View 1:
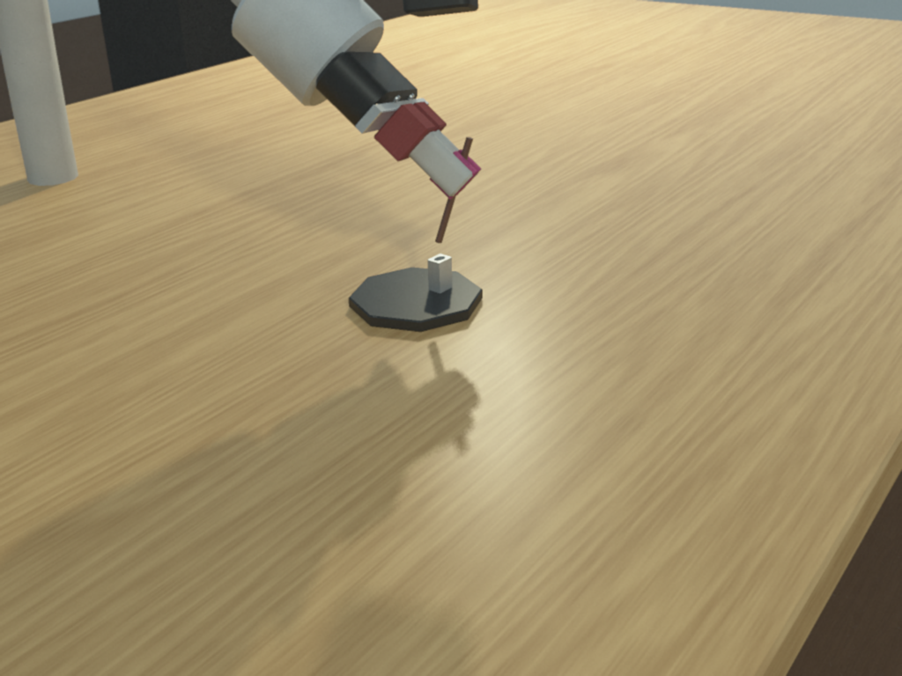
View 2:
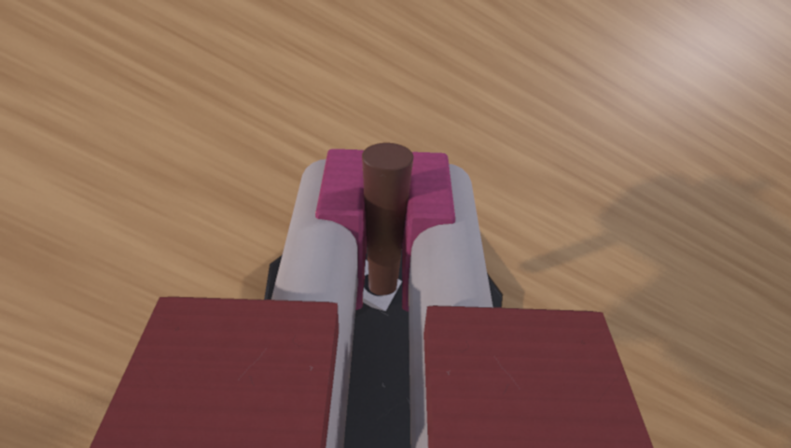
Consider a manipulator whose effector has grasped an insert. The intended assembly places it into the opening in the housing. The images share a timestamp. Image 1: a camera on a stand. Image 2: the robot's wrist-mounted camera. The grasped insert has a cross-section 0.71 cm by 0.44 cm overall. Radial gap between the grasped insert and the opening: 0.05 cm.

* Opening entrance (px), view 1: (439, 258)
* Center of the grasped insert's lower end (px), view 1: (438, 242)
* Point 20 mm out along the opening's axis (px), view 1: (438, 227)
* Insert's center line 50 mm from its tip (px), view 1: (462, 163)
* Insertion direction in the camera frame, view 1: [0.03, 0.89, 0.45]
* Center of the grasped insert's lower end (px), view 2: (383, 287)
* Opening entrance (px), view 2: (375, 285)
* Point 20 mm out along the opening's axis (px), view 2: (391, 285)
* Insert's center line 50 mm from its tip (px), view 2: (386, 204)
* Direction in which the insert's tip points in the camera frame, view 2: [-0.03, 0.38, 0.92]
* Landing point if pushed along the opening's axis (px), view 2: (374, 286)
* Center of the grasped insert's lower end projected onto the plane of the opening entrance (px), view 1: (439, 258)
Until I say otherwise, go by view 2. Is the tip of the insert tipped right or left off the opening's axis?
Right
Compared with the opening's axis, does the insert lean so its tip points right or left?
Right
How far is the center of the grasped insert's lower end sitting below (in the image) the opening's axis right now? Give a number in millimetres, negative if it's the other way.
0
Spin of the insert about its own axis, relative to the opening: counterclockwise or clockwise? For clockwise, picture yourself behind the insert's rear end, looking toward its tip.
Counterclockwise
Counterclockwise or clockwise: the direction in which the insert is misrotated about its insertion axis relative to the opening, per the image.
counterclockwise
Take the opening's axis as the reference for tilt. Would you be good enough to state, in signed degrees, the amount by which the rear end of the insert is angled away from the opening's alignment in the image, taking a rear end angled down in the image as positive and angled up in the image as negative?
-16°
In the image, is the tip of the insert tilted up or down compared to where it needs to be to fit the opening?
down
